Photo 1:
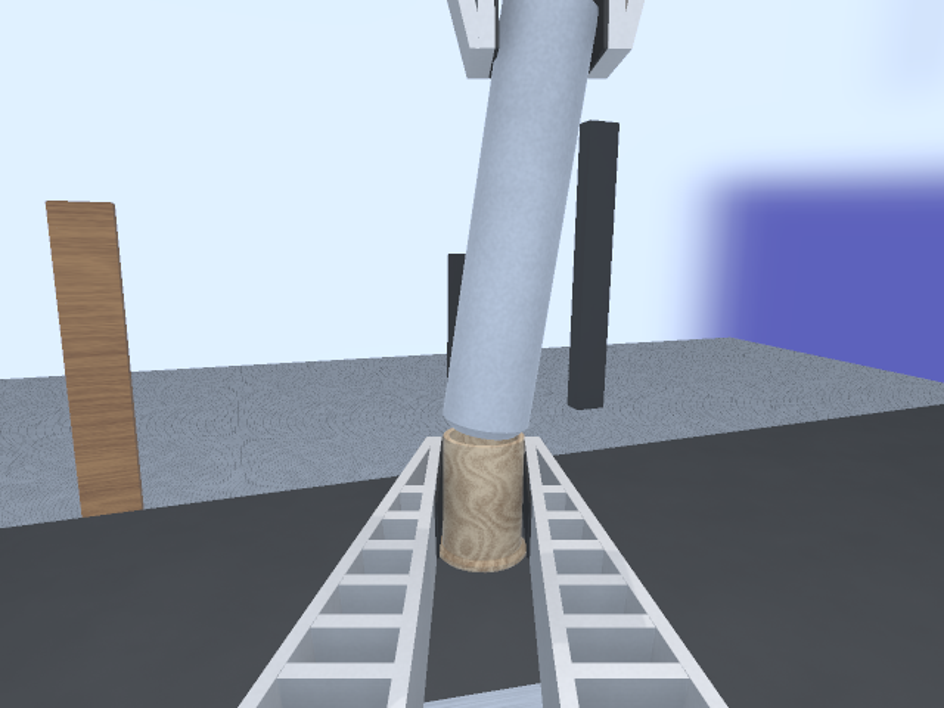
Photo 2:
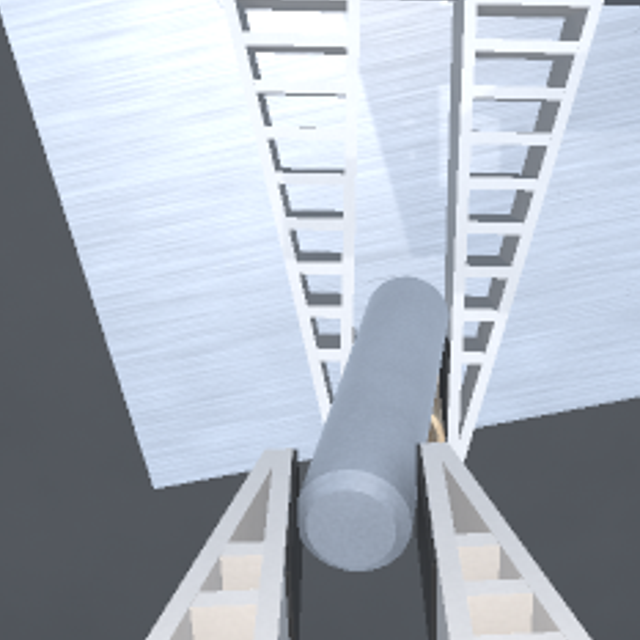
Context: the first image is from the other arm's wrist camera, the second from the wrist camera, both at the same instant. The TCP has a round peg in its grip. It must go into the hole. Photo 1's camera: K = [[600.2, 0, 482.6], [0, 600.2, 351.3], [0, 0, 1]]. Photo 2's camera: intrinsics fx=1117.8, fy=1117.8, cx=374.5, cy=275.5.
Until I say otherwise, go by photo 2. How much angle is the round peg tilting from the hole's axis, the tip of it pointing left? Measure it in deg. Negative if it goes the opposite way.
-7
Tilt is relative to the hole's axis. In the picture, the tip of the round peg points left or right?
right
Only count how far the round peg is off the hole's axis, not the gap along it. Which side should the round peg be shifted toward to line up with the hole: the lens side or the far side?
the far side
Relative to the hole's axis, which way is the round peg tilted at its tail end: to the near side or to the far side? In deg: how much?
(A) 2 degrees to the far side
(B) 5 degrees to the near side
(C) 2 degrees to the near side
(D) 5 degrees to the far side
C
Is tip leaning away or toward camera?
away
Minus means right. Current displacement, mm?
-3.4 mm
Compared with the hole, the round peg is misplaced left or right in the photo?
Right
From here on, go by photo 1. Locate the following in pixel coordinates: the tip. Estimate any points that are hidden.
(484, 428)
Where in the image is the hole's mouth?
(484, 435)
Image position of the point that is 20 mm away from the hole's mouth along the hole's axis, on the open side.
(485, 358)
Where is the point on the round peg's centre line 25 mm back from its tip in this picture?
(504, 299)
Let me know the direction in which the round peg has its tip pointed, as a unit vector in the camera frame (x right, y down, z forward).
[-0.15, 0.97, 0.17]
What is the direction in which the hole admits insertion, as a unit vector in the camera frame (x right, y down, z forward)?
[-0.02, 0.99, 0.15]
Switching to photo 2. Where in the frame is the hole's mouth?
(398, 441)
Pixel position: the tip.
(408, 311)
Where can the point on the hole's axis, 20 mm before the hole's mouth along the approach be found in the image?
(400, 491)
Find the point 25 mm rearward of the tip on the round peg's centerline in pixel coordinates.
(394, 364)
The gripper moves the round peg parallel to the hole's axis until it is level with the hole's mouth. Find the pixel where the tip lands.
(406, 286)
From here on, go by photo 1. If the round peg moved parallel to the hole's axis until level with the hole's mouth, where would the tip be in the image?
(482, 491)
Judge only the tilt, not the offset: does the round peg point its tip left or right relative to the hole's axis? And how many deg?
7 degrees left
